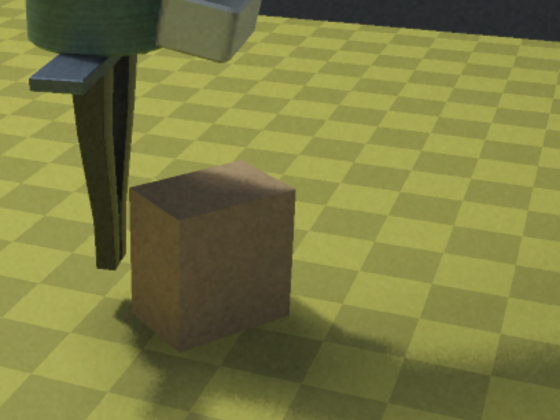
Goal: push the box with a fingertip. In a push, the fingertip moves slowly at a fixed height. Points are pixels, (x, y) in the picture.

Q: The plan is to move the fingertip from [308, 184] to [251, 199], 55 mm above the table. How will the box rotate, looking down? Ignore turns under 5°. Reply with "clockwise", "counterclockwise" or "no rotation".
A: no rotation
